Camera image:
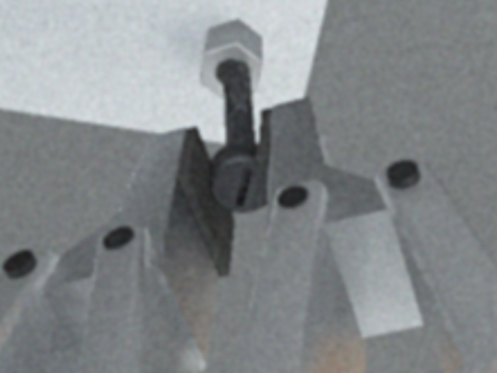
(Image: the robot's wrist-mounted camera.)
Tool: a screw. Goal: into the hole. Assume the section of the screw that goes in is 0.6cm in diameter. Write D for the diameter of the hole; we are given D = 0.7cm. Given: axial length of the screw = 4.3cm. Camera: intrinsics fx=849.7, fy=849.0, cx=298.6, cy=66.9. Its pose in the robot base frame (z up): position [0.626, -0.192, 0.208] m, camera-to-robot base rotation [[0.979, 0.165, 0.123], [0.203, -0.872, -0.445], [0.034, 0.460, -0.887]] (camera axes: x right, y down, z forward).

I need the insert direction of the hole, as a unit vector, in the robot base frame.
[0.00, 0.00, -1.00]

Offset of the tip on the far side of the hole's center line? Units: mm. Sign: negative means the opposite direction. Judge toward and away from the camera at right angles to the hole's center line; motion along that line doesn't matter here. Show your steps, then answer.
Tip at [236, 71], hole at [231, 73]
Gap along the axis ≈ 0.3 mm
Pushed straight in, it lands at [236, 70]
Its miss has a component of 3.0 px towards the camera
Scale that way ≈ 4.17 px/mm
Offset = 3.0 / 4.17 = 0.7 mm
Answer: -0.7

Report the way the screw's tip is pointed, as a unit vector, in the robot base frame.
[-0.05, -0.03, -1.00]

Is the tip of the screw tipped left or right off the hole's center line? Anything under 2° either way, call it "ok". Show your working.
Tip at [236, 71]
30 mm back along its center line: [241, 145]
If it were straight, that would be at [231, 148]
The difference has a component of 9.3 px right
At about 5.56 px/mm, that's 9.3 / 5.56 = 1.7 mm
Its back end leans asin(1.7 / 30) = 3° that way, so its tip points left
Answer: left

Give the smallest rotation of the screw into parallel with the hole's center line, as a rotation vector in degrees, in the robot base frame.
[2, -3, 0]

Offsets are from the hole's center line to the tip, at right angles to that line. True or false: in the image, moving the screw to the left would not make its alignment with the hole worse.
True
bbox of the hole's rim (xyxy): [214, 58, 247, 87]
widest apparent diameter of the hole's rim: 33 px
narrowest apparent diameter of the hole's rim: 29 px
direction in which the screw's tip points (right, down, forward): [-0.09, -0.44, 0.89]
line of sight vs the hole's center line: 28°
